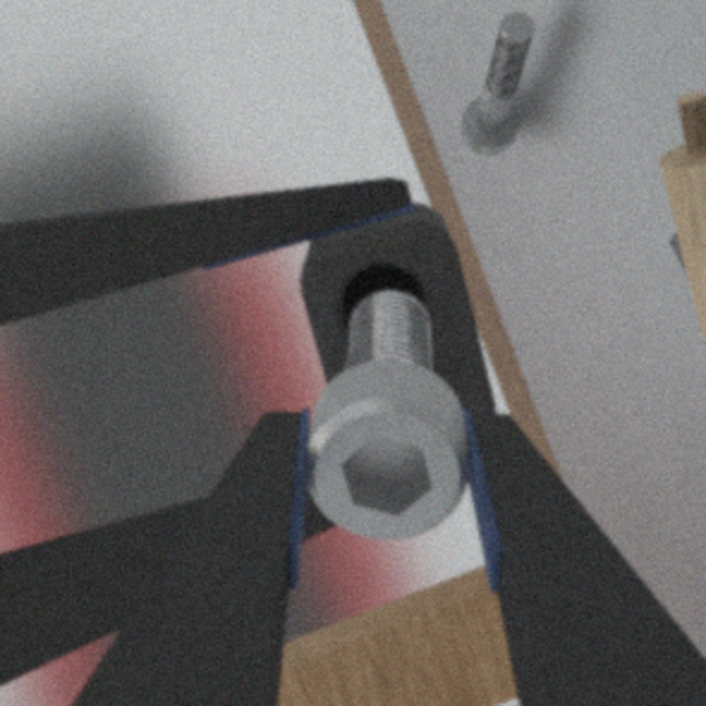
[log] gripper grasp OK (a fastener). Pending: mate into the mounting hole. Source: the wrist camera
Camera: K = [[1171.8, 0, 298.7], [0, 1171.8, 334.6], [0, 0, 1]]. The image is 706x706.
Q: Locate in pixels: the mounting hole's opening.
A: (383, 308)
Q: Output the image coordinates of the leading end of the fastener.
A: (390, 326)
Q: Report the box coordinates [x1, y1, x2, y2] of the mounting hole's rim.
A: [340, 265, 426, 349]
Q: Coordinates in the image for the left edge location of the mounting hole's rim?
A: (340, 307)
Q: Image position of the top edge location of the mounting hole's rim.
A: (384, 265)
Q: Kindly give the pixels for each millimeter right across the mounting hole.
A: 6.7
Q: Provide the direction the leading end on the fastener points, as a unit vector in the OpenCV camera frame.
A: [0.08, -0.40, 0.91]
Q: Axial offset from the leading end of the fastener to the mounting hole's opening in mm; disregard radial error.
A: Unclear from nearly end-on: about 0 to 12 mm. A look from the side would help.
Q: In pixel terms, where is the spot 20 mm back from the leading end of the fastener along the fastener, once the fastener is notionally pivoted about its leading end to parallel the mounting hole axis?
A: (393, 362)
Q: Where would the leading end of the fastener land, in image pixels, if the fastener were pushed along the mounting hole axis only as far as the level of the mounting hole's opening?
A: (389, 318)
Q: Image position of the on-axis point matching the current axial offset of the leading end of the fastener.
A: (384, 316)
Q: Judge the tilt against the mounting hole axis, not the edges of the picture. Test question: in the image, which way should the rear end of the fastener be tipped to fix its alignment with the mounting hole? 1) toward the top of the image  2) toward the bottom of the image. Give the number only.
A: 1
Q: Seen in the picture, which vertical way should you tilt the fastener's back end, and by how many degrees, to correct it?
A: Up, 10°
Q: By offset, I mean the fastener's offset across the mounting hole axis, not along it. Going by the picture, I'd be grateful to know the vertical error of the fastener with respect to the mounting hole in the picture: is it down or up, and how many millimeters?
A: Down, 2 mm
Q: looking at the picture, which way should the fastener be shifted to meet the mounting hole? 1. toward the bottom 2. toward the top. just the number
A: 2
